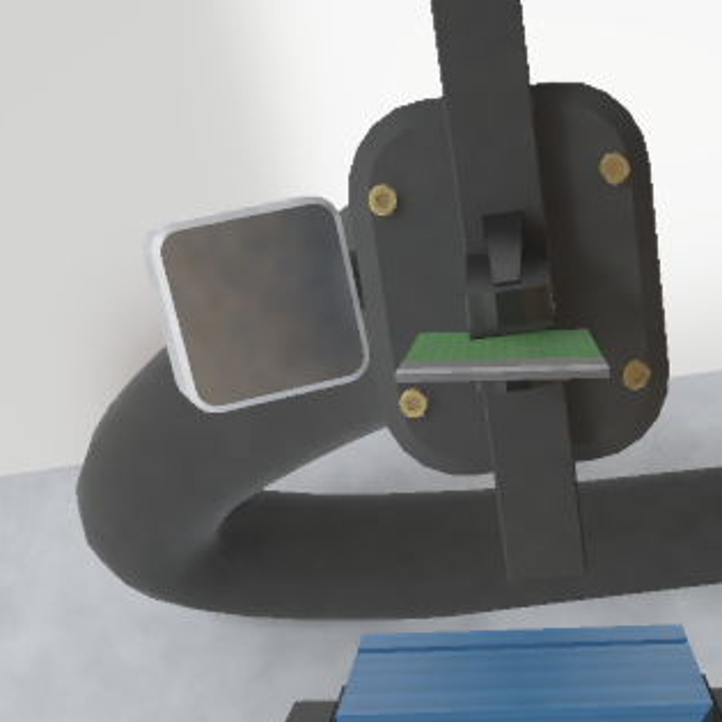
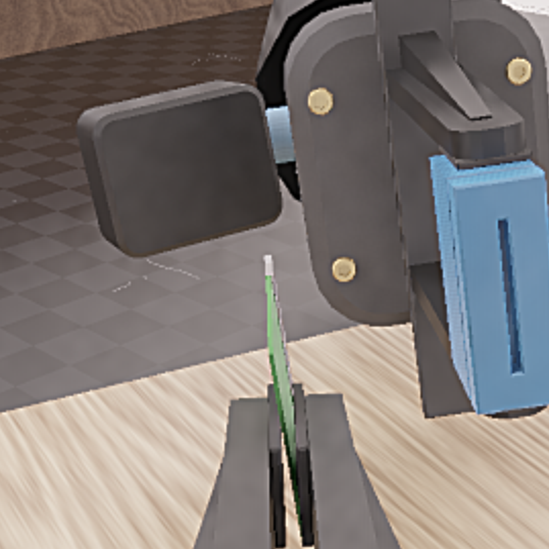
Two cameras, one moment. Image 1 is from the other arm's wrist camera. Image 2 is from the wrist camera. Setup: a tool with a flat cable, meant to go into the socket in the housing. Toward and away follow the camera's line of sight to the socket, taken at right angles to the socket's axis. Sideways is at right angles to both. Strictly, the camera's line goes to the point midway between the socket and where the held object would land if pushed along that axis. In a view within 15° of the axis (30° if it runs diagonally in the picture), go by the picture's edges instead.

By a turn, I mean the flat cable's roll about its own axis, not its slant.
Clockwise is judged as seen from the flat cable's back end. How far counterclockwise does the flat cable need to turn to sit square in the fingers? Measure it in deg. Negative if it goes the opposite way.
-6
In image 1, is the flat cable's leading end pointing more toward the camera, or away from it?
toward
